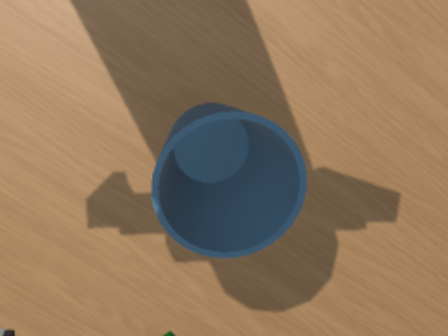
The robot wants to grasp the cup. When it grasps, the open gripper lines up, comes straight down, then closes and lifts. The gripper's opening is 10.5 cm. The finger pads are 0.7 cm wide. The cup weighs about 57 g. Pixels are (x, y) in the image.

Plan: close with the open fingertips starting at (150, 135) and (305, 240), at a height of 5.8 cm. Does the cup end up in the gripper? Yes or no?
Yes
